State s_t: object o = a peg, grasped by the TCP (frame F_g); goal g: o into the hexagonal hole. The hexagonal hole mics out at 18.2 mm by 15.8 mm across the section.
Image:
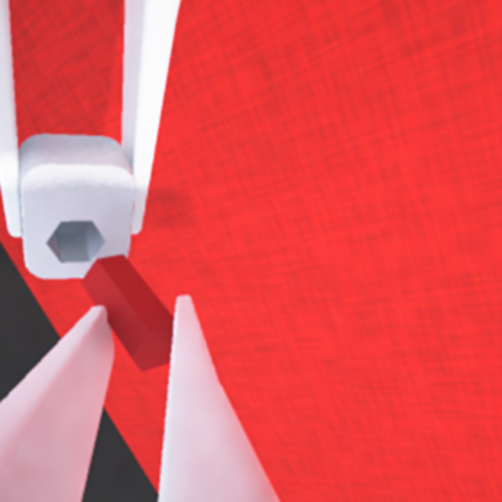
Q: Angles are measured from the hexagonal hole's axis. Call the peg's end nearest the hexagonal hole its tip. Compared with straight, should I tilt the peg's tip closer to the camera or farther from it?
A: Farther from the camera.
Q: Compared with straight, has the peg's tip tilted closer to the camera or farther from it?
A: Closer to the camera.
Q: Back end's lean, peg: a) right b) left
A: a
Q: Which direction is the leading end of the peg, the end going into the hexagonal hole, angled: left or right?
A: left
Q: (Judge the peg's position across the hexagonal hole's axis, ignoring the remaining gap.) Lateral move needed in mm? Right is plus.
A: -6.8 mm
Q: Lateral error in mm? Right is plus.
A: 6.8 mm
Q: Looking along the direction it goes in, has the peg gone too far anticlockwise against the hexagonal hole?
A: No
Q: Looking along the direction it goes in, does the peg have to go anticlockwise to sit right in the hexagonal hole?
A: Yes
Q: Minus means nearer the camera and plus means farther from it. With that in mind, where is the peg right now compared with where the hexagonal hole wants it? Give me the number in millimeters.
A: +7.6 mm
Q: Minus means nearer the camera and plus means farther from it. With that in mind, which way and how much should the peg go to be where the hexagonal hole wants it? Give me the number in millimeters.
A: -7.6 mm
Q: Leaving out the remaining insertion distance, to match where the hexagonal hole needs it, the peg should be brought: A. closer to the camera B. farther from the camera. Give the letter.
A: A
